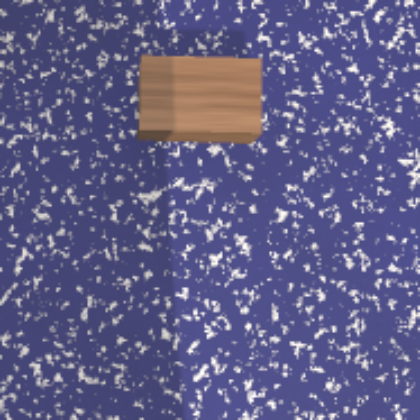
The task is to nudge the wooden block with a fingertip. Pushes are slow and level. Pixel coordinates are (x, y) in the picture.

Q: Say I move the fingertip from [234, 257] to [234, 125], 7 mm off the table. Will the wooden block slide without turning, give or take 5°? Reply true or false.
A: false
